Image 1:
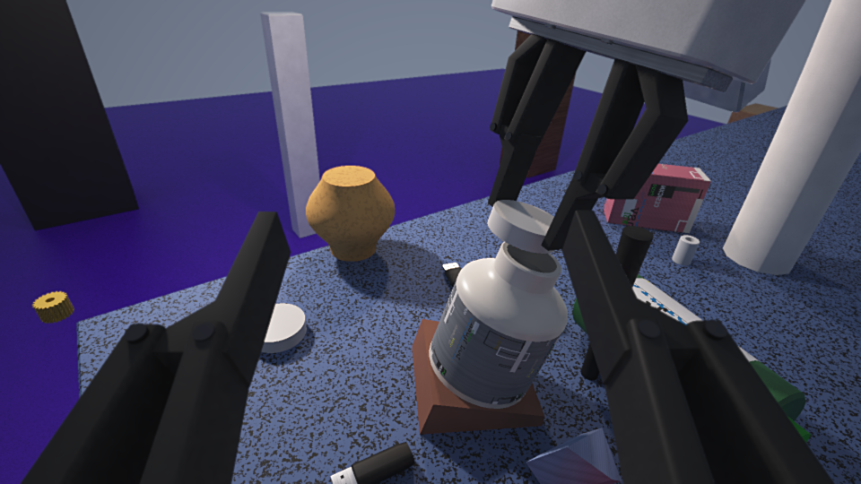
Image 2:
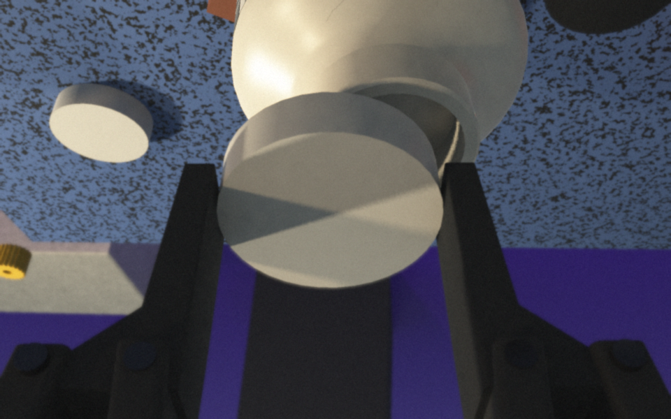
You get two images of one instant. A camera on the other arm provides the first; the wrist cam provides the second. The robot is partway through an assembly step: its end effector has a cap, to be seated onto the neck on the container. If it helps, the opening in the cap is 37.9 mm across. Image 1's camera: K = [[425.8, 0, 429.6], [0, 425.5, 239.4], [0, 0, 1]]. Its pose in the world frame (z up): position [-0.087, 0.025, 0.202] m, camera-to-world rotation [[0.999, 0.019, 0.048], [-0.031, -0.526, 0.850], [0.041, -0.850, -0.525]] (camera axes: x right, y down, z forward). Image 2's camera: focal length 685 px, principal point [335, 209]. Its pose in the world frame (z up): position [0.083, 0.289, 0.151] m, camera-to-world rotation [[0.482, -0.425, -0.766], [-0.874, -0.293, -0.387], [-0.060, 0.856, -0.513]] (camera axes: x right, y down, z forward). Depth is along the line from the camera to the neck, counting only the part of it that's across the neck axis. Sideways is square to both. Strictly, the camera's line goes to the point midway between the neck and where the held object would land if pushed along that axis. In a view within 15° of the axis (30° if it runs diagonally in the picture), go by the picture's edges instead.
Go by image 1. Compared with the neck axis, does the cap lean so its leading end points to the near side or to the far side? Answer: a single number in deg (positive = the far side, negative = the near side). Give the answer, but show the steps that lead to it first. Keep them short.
If it were straight, the cap would be seen about 66° from end-on
It's seen about 68° from end-on
Its rear end leans 68 - 66 = 2° to the far side, so its leading end points to the near side
=> -2
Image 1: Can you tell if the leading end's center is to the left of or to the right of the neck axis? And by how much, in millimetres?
Left, 10.7 mm
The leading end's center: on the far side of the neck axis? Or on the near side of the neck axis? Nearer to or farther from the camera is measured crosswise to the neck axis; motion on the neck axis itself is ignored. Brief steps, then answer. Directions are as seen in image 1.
Image 1: leading end at [521, 233], neck at [531, 256]
Image 2: leading end at [330, 177], neck at [392, 152]
Let g be the gap along the axis, d the offset away from image 1's camera, and s the offset to the right in image 1
s ≈ -10.7 mm
In image 1 it looks 9.6 mm out along the axis: 0.9 g + 0.43 d + 0.01 s = 9.6
In image 2 it looks 2.9 mm out along the axis: 0.67 g - 0.67 d - 0.33 s = 2.9
Solving: g = 7.0 mm, d = 7.9 mm
=> Far side
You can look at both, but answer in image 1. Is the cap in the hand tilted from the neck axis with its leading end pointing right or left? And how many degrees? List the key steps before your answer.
Leading end at [521, 233]
10 mm back along its center line: [528, 219]
If it were straight, that would be at [528, 219]
The difference has a component of 0.5 px left
At about 1.76 px/mm, that's 0.5 / 1.76 = 0.3 mm
Its rear end leans asin(0.3 / 10) = 2° that way, so its leading end points right
=> Right, 2°
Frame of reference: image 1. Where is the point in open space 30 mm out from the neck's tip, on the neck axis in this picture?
[553, 212]
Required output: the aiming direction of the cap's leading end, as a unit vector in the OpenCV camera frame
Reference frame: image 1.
[-0.27, 0.85, 0.46]
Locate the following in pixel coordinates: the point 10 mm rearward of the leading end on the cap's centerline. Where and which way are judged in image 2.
[330, 213]
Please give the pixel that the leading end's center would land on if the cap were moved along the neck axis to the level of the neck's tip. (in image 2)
[328, 154]
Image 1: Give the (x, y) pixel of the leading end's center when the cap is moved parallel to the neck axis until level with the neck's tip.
[517, 243]
